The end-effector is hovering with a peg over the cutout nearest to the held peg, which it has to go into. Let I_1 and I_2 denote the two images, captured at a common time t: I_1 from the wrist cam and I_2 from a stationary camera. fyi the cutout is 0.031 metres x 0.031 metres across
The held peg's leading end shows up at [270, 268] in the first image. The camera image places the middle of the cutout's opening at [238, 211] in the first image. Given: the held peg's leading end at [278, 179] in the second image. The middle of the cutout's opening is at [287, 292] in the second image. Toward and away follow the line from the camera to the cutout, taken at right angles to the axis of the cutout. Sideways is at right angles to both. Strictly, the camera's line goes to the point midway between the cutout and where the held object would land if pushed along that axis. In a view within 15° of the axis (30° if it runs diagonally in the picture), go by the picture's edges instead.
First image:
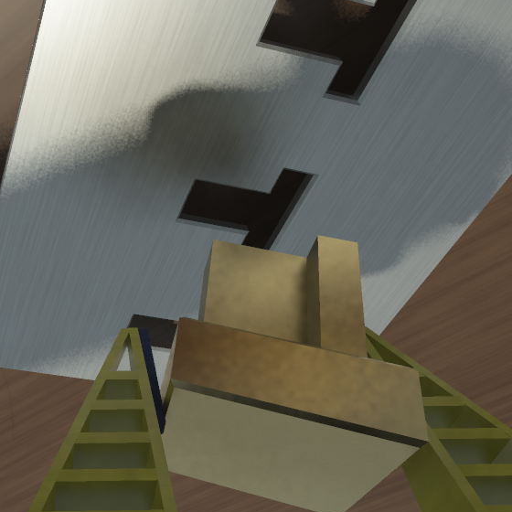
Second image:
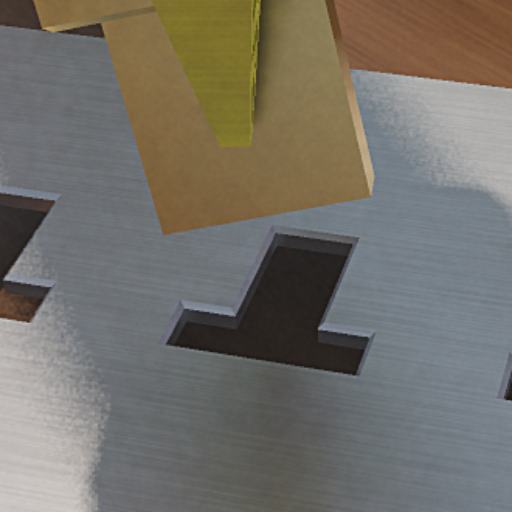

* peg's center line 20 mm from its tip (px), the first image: [268, 337]
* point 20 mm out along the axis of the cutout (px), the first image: [260, 258]
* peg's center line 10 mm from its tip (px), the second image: [262, 117]
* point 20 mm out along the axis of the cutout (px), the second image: [280, 194]
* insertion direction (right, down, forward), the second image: [0.01, 0.76, 0.65]
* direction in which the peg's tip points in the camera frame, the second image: [0.21, 0.89, 0.40]
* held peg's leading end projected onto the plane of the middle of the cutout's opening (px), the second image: [287, 298]
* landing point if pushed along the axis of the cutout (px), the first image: [243, 210]

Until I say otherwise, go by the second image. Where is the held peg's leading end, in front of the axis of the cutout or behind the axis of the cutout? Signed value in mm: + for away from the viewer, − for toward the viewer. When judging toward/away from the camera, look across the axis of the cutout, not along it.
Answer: -1

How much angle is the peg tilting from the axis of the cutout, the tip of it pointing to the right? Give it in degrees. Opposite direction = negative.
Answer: 9.5

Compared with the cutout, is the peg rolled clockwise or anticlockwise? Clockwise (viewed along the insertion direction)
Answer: anticlockwise

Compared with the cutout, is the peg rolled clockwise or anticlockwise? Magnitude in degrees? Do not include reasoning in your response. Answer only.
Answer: 13.0° anticlockwise

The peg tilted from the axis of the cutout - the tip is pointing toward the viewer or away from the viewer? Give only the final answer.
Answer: toward

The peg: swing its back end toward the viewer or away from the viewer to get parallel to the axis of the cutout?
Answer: toward
